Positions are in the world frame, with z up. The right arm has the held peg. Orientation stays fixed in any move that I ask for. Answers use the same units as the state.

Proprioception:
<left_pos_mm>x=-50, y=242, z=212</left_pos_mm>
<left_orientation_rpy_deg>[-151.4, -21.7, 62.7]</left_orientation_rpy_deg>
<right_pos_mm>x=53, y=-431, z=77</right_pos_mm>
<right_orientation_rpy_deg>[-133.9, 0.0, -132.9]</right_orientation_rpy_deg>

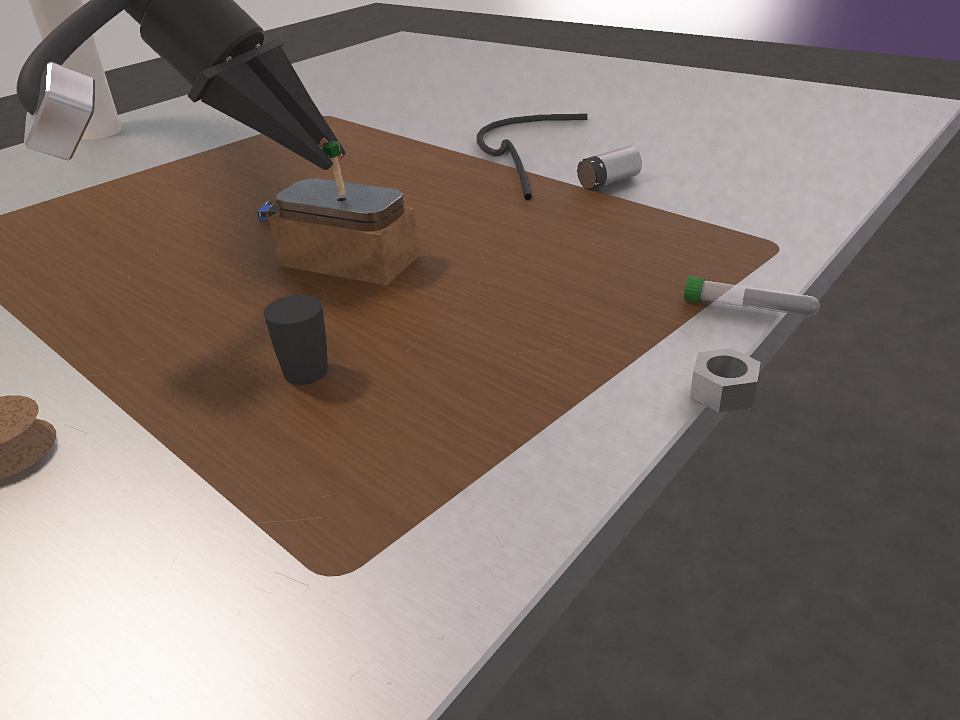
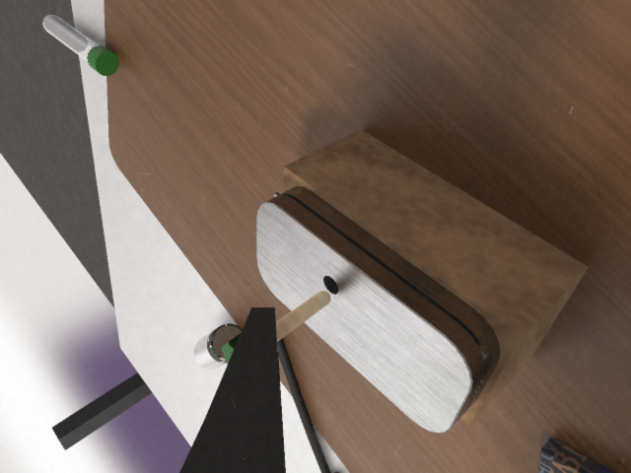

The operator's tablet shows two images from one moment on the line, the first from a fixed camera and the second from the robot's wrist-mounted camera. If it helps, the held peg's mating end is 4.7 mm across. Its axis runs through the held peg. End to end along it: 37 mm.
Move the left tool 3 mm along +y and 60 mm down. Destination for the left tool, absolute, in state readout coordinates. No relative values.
x=-50, y=245, z=152
